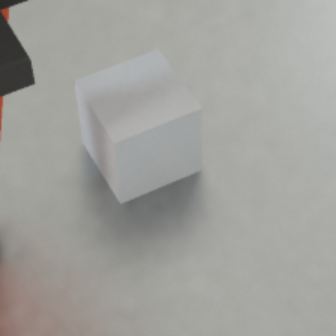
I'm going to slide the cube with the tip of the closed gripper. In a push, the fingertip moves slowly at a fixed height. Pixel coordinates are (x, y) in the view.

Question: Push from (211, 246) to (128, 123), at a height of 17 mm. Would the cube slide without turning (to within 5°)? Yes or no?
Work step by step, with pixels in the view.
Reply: In the view, it goes mostly up.
The center of mass is at (139, 126). Projected to the push's height, it's at (138, 110).
The push's line passes left of the center of mass.
Pushing up, left of the center of mass, turns it clockwise.
Answer: No
